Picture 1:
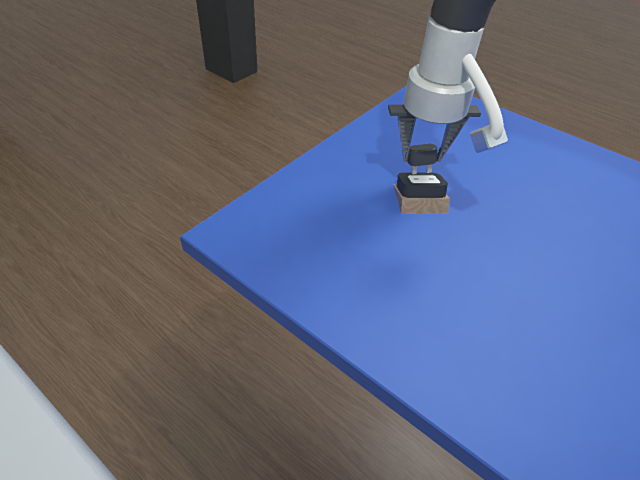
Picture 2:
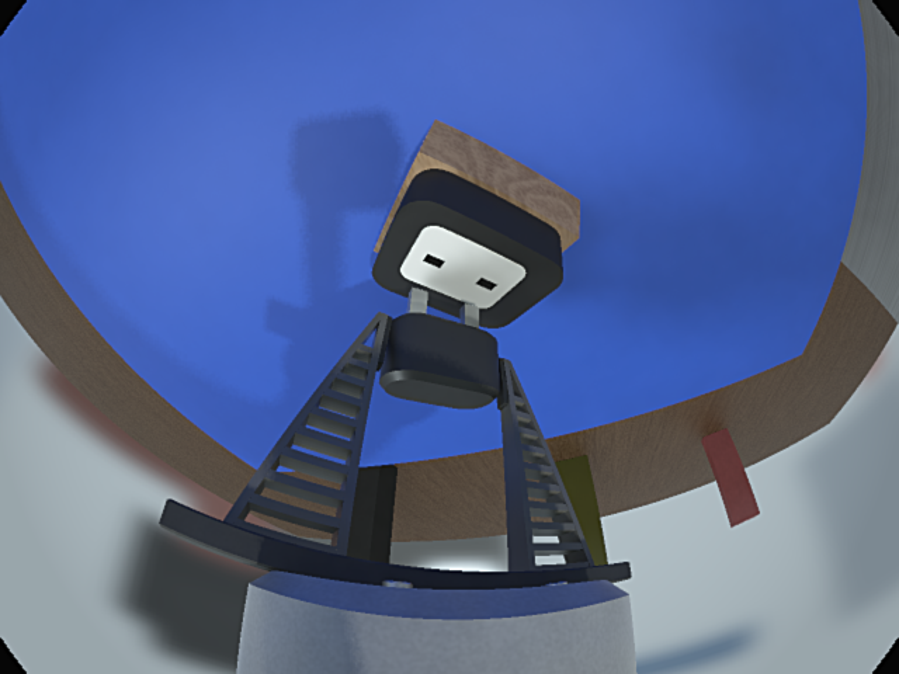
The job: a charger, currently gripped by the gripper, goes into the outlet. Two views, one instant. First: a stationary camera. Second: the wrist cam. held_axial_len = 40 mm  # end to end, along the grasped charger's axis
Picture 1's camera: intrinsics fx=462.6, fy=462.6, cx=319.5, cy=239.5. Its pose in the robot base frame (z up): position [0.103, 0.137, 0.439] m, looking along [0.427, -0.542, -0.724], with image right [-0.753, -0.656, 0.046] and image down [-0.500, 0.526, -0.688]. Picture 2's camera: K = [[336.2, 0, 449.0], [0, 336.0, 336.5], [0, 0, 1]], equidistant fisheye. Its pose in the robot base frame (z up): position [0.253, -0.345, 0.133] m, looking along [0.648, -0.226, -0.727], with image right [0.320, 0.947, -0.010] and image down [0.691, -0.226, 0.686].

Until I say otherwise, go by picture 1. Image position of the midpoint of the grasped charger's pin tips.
(421, 173)

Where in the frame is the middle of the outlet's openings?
(423, 179)

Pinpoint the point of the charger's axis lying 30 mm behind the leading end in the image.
(422, 153)

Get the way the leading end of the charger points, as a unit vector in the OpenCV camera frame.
[0.08, 0.85, 0.51]

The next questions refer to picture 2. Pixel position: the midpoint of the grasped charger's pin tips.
(444, 299)

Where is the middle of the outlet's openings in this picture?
(460, 272)

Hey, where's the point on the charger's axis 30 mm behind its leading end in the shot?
(441, 370)

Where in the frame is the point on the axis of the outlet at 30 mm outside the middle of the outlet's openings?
(447, 343)

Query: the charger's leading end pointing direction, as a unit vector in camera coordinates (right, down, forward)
[0.03, -0.87, 0.49]

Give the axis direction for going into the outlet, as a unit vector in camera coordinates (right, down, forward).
[0.16, -0.86, 0.48]

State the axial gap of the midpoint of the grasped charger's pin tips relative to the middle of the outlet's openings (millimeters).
4.6 mm

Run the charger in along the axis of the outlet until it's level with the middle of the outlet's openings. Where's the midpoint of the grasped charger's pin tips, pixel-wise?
(446, 290)

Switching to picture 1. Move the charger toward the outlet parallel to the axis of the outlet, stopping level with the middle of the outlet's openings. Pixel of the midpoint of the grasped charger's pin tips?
(421, 176)

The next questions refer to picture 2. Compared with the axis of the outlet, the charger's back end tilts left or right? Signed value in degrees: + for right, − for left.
7

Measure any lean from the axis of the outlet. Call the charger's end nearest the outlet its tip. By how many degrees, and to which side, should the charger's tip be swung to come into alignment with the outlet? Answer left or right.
7 degrees, right

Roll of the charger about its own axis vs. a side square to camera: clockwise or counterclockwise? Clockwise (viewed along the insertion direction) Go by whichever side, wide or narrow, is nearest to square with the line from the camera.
clockwise

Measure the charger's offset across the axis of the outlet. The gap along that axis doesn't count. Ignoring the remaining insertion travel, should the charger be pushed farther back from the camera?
No.

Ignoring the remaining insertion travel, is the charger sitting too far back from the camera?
Yes.

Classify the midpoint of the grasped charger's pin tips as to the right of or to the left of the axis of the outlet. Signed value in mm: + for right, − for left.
-4.0

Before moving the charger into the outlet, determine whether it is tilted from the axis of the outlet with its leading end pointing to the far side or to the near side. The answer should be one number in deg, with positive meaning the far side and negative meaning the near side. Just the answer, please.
1

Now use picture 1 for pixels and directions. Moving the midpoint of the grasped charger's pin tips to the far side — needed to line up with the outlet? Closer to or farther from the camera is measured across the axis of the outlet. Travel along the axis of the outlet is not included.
no

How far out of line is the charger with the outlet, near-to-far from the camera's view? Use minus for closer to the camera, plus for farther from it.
+12.2 mm
